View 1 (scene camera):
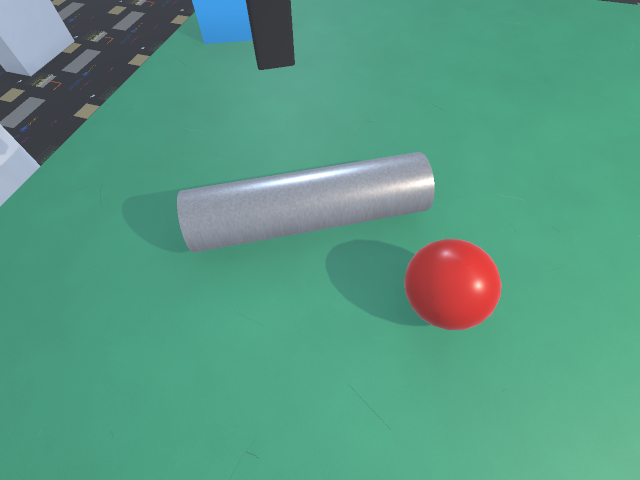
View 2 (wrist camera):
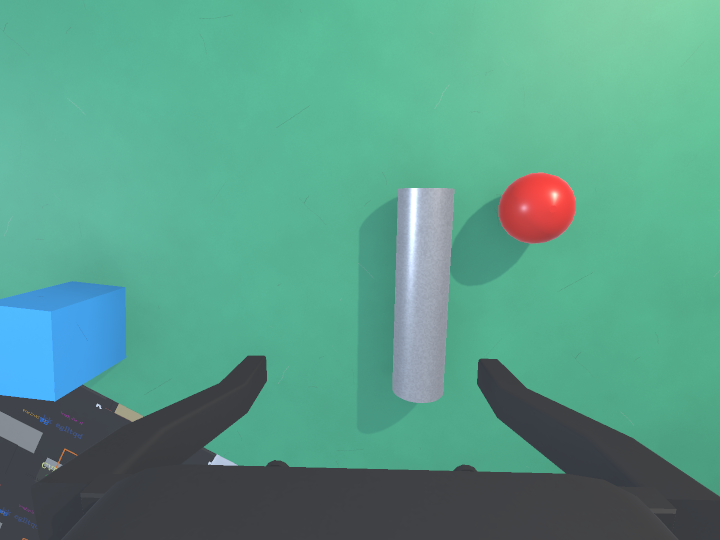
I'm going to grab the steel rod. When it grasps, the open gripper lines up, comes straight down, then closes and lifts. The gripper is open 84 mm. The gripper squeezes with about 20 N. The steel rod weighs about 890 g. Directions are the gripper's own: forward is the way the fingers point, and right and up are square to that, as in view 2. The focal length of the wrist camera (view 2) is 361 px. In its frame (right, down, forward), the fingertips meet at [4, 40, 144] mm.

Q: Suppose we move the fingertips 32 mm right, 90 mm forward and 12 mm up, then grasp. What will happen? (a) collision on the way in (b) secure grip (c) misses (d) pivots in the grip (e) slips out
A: b

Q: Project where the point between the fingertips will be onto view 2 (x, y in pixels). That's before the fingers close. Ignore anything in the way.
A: [422, 290]

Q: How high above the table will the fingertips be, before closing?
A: 16 mm
